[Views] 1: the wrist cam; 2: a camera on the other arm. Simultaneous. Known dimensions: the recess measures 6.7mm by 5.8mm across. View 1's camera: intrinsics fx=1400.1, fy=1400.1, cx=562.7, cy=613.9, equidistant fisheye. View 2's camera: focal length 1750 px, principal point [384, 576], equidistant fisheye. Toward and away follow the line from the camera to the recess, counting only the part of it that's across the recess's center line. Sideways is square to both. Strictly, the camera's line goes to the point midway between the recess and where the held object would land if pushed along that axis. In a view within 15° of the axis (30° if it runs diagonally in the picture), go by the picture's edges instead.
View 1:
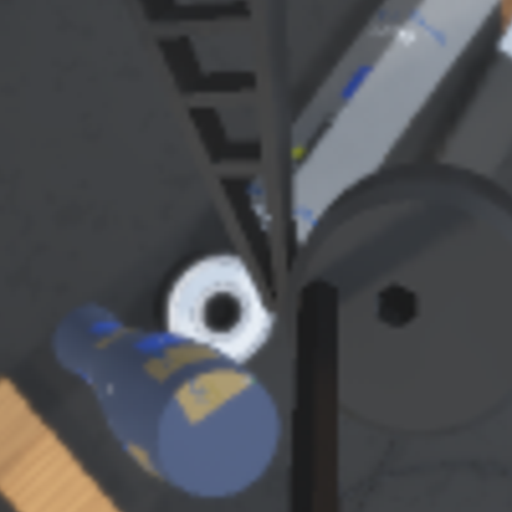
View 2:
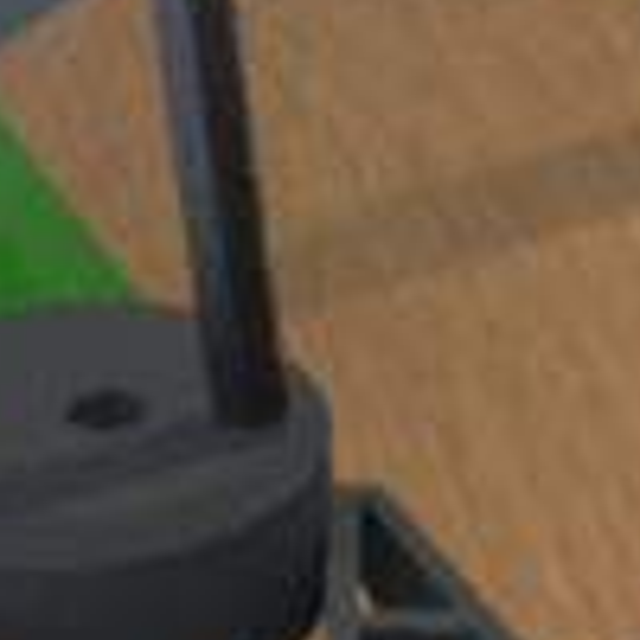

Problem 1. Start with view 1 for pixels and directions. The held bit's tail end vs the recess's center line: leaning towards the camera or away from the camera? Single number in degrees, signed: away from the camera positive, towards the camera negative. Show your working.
Tip at [318, 297]
50 mm back along its center line: [314, 486]
If it were straight, that would be at [250, 435]
The difference has a component of 27.1 px away from the camera
At about 8.64 px/mm, that's 27.1 / 8.64 = 3.1 mm
Its tail end leans asin(3.1 / 50) = 4° that way, so its tip points towards the camera
Answer: +4
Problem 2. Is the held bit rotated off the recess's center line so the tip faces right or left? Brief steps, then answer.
Tip at [318, 297]
50 mm back along its center line: [314, 486]
If it were straight, that would be at [250, 435]
The difference has a component of 78.8 px right
At about 9.48 px/mm, that's 78.8 / 9.48 = 8.3 mm
Its tail end leans asin(8.3 / 50) = 10° that way, so its tip points left
Answer: left
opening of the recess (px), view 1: [395, 306]
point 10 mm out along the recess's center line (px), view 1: [388, 328]
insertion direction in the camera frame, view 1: [-0.02, -0.49, 0.87]
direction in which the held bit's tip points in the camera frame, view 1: [-0.14, -0.59, 0.79]
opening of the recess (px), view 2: [107, 410]
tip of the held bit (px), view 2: [253, 415]
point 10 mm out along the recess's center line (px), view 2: [99, 281]
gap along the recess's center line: 0.6 mm
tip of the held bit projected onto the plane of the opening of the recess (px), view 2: [253, 422]
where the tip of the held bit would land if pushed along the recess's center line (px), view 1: [319, 296]
